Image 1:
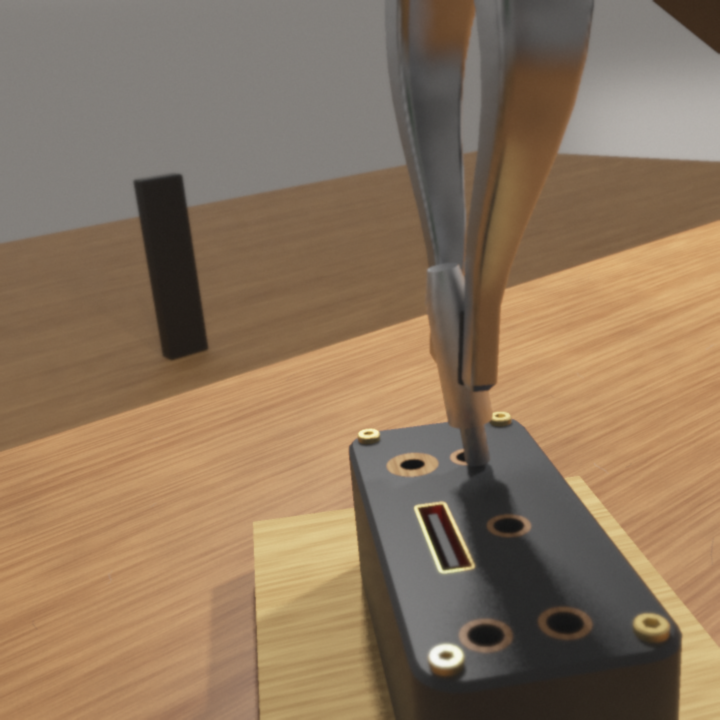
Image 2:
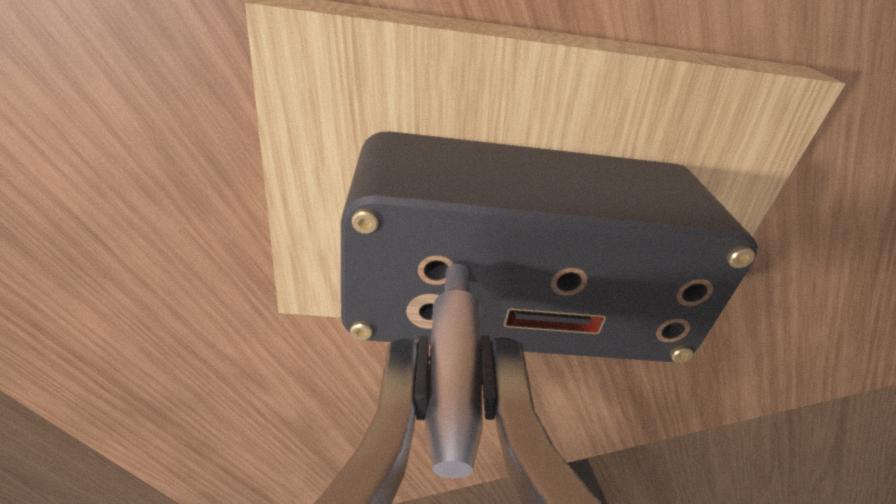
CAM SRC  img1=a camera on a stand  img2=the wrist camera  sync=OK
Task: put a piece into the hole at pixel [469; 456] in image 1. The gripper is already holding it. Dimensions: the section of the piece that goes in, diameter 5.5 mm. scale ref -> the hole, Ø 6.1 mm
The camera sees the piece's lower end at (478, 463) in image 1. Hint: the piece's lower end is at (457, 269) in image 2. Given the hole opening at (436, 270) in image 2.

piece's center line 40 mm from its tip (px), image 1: (447, 293)
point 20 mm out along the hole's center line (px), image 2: (436, 333)
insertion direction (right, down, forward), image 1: [0.09, 0.94, 0.33]
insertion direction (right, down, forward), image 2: [-0.02, -0.59, 0.80]
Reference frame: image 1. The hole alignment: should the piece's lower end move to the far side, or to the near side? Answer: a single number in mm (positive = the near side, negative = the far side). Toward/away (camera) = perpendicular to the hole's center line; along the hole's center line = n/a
-4.5
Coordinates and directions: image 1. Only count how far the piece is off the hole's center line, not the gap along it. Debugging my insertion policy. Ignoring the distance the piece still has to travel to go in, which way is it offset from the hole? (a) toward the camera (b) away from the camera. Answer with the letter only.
a
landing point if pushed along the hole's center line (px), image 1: (478, 465)
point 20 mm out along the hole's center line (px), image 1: (464, 375)
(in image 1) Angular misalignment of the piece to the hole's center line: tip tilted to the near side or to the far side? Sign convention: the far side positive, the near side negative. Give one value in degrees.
-1
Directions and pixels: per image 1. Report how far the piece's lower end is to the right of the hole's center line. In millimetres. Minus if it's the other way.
2.1
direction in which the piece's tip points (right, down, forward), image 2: [0.03, -0.68, 0.74]
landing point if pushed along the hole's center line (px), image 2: (457, 268)
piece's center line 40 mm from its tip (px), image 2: (453, 436)
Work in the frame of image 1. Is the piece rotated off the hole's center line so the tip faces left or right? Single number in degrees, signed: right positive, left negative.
7
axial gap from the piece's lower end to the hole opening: 0.4 mm
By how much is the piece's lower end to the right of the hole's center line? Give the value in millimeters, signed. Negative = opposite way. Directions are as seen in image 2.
4.9
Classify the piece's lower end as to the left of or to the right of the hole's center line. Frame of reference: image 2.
right
